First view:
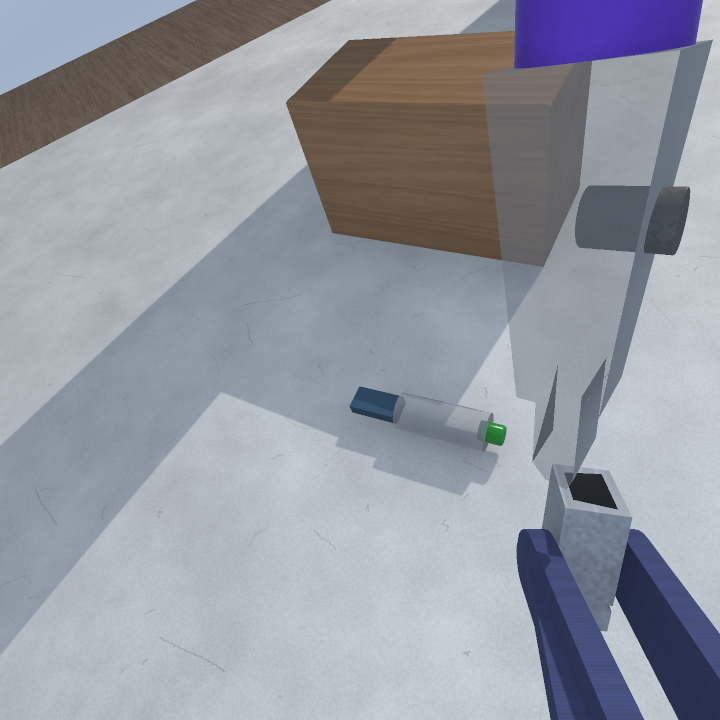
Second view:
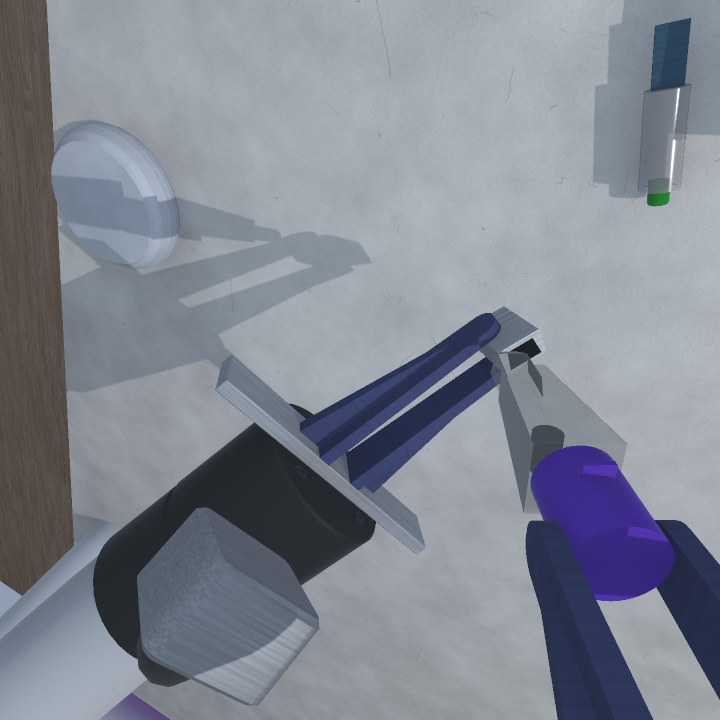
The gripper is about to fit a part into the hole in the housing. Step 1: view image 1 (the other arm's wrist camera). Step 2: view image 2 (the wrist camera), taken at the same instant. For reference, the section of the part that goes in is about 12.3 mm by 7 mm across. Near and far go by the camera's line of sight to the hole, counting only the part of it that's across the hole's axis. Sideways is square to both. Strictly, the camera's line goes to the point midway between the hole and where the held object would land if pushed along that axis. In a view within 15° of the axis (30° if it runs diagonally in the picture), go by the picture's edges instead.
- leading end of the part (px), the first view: [561, 473]
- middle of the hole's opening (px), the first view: [588, 488]
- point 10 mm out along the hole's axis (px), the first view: [597, 440]
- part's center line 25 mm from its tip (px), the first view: [572, 349]
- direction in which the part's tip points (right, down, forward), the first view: [0.13, 0.86, 0.49]
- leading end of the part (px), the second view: [506, 356]
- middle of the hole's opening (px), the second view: [523, 353]
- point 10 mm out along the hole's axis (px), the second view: [538, 365]
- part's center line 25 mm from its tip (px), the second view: [527, 394]
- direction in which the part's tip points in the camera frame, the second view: [0.03, -0.44, 0.90]
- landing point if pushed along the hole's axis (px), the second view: [497, 349]
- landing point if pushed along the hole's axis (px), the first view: [556, 505]

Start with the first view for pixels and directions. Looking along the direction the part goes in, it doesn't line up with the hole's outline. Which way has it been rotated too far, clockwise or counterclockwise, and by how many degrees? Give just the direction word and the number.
clockwise 26

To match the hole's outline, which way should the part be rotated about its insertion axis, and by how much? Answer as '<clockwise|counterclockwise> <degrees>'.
counterclockwise 26

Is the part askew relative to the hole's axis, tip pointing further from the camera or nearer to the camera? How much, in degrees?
15 deg further

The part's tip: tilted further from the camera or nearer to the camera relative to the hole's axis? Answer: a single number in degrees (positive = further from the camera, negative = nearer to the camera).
15

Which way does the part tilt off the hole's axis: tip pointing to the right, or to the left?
right

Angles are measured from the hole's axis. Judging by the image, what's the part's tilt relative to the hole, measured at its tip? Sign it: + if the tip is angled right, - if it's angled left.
3°

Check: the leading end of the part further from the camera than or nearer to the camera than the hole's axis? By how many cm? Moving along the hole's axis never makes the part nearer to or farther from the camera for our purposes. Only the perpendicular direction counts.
0.9 cm nearer

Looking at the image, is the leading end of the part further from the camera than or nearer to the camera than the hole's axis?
nearer

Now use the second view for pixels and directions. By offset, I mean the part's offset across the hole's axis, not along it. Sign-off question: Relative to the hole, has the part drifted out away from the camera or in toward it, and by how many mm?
In toward the camera, 9 mm

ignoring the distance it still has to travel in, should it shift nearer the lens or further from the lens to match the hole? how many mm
further from the lens, 9 mm
